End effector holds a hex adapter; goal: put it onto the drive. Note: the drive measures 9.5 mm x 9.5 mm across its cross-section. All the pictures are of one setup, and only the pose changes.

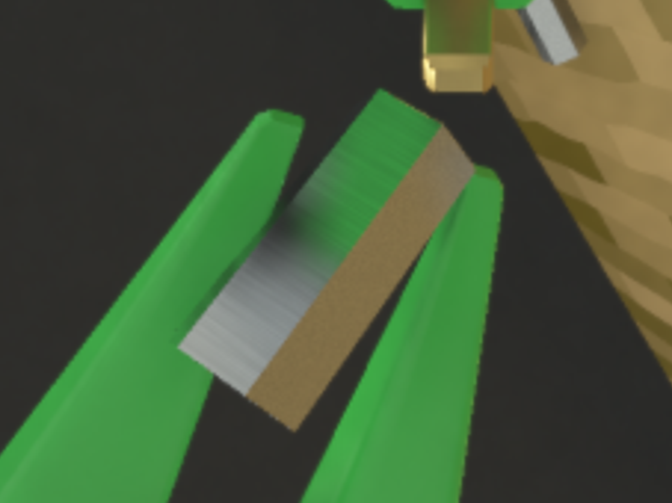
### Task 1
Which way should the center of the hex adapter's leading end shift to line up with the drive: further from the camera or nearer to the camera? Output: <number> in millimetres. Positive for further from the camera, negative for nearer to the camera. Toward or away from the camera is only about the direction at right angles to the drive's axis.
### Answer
-3
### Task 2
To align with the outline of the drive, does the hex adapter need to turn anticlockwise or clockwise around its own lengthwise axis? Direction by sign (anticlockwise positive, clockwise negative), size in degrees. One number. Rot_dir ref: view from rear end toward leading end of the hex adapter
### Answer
-1
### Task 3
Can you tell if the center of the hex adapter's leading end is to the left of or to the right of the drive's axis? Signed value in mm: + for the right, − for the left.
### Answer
-6
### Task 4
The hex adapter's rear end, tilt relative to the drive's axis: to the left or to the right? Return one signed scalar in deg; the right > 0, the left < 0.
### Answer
-32

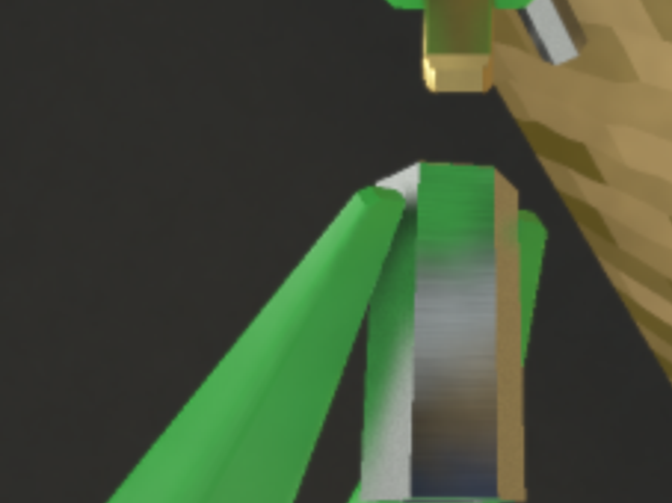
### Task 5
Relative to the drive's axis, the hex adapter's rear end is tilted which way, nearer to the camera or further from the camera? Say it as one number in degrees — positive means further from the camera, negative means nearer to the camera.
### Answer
2
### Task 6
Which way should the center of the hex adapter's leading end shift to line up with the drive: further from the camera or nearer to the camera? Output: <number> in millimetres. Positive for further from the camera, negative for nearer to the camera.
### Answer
-6
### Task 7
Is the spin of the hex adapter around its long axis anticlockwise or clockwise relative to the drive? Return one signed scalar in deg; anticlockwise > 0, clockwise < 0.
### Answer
-10
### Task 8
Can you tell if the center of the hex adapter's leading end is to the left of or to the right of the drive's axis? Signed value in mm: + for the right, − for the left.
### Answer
-1
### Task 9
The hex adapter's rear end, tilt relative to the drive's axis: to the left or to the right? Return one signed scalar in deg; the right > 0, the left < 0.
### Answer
0

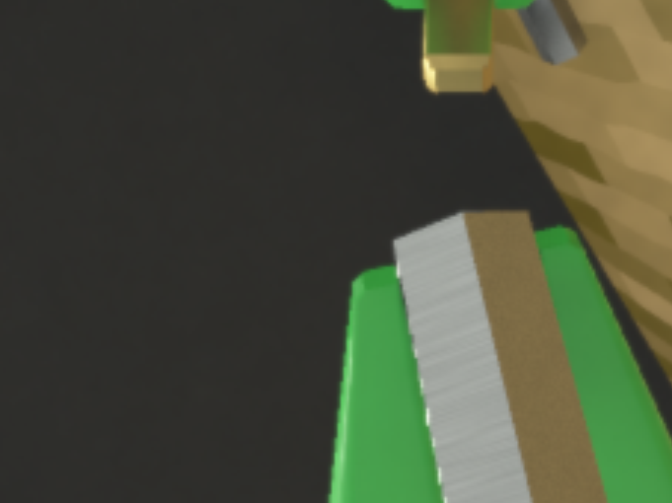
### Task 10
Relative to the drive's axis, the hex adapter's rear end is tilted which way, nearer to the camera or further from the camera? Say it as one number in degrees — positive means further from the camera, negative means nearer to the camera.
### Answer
0
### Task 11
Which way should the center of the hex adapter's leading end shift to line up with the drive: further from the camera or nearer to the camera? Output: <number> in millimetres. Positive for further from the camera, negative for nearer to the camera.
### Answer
-2
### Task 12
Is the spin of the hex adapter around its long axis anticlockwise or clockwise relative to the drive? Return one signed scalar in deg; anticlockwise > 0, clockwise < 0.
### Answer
28
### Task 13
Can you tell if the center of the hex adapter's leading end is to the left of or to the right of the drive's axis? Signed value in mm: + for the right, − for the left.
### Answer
0
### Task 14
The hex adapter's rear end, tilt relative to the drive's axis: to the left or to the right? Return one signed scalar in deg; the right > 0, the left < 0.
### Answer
13

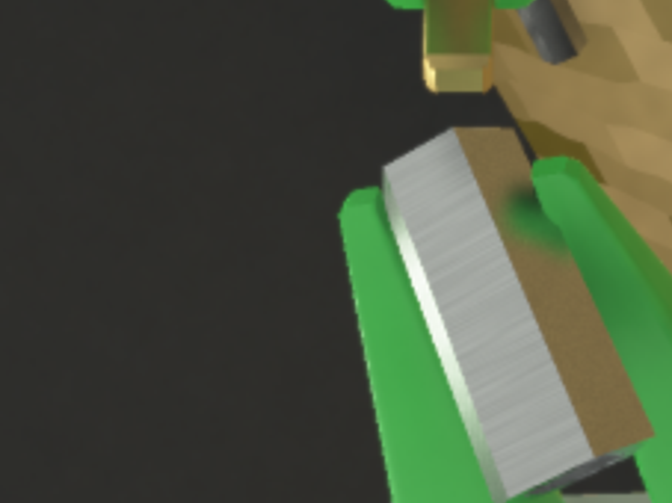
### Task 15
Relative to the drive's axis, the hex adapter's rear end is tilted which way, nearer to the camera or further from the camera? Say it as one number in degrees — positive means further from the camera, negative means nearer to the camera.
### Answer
-3
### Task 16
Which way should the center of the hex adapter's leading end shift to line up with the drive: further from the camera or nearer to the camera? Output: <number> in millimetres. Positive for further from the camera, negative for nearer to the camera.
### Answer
3
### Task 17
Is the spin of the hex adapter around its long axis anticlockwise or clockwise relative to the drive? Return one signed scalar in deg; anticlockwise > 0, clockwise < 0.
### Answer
23
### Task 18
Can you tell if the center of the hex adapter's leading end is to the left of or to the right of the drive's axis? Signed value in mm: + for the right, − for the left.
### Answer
-1
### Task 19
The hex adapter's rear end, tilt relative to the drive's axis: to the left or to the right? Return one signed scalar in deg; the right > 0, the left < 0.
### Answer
22

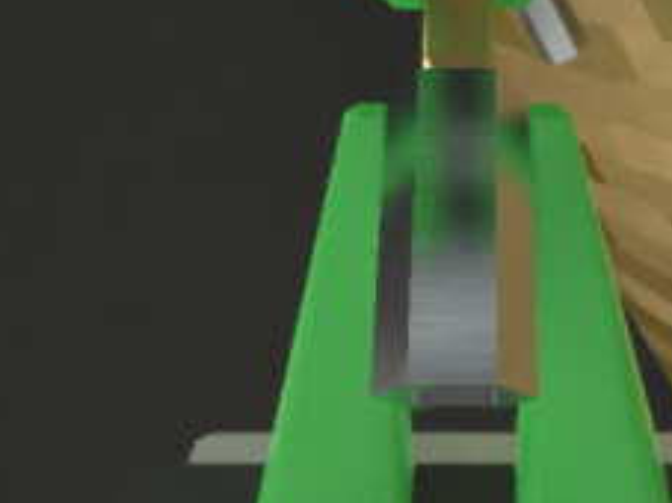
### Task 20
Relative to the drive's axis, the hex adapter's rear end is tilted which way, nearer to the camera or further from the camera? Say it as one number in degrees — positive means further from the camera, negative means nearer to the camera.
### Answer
0
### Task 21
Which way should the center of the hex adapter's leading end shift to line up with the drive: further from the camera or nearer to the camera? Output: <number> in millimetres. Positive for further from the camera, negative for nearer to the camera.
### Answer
0
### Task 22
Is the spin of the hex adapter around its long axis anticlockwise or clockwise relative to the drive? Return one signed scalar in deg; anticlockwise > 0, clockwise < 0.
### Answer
0
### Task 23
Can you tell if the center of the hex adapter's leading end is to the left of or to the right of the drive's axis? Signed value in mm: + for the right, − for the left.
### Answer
0
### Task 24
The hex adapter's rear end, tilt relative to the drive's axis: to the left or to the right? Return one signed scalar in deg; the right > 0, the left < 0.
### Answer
0

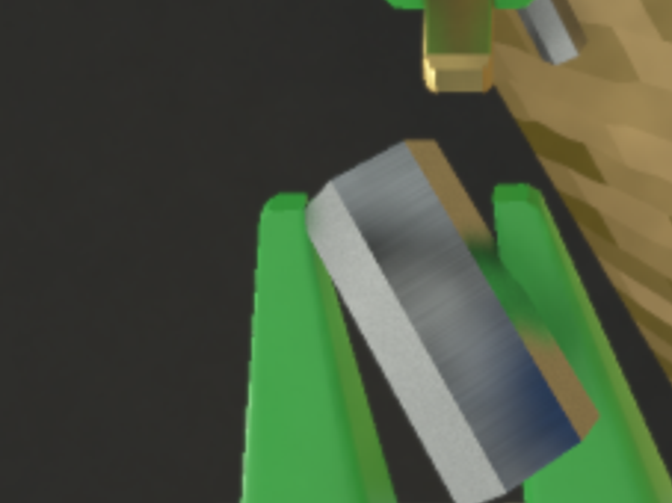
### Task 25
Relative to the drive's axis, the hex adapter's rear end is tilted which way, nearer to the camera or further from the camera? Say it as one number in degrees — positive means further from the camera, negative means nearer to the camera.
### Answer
10
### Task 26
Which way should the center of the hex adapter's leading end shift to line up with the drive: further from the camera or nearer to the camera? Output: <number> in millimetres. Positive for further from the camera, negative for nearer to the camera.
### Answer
2
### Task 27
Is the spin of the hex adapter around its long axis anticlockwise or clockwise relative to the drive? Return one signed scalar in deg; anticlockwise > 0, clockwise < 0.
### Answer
-4
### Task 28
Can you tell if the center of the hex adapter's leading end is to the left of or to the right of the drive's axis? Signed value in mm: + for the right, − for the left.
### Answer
-12
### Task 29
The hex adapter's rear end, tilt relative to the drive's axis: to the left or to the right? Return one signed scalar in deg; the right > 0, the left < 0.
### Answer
32

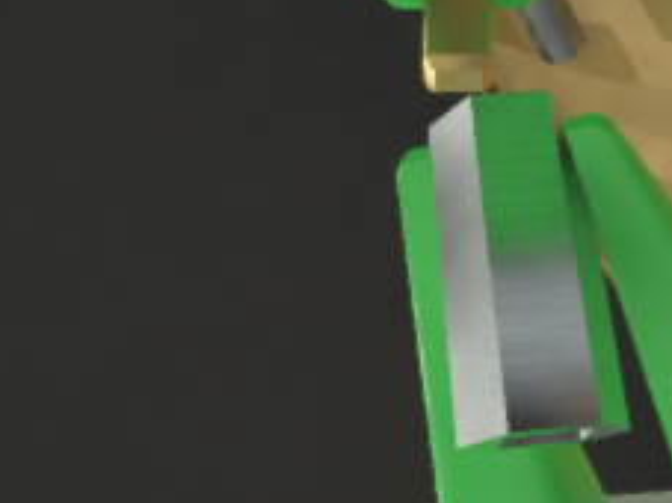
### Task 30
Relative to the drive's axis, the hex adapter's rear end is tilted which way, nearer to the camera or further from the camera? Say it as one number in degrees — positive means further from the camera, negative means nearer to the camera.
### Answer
0
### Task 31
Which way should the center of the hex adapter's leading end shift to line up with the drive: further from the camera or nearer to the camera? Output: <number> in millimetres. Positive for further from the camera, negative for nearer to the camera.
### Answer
3
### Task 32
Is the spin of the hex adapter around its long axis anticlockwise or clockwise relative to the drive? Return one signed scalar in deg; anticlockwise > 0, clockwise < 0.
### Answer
-4
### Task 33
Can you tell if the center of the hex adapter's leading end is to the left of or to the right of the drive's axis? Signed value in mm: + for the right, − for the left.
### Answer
6
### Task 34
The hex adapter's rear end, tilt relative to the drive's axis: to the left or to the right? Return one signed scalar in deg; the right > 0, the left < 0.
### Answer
6

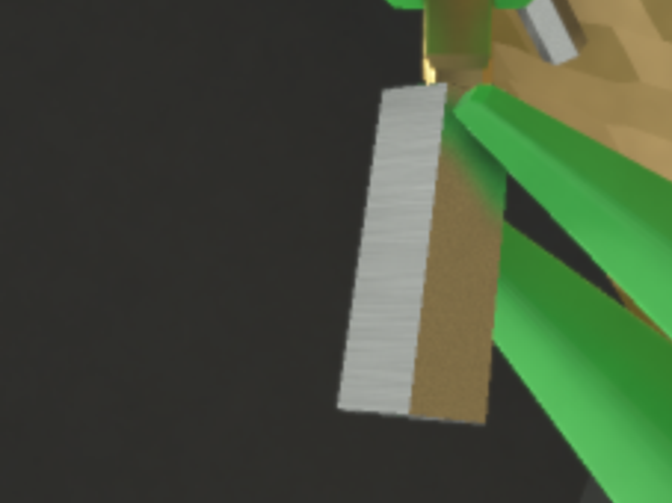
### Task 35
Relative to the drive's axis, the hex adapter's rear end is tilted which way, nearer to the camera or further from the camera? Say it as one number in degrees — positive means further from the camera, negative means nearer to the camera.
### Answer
7
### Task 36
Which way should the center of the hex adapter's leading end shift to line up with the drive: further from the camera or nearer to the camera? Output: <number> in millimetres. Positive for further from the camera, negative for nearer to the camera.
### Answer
1
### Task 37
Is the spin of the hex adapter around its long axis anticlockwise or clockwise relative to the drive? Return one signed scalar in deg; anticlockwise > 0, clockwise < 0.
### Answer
29
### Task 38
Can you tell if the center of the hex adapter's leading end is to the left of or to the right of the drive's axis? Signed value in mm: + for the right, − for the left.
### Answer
-1
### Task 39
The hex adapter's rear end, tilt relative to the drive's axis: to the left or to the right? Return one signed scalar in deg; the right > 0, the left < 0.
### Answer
-5
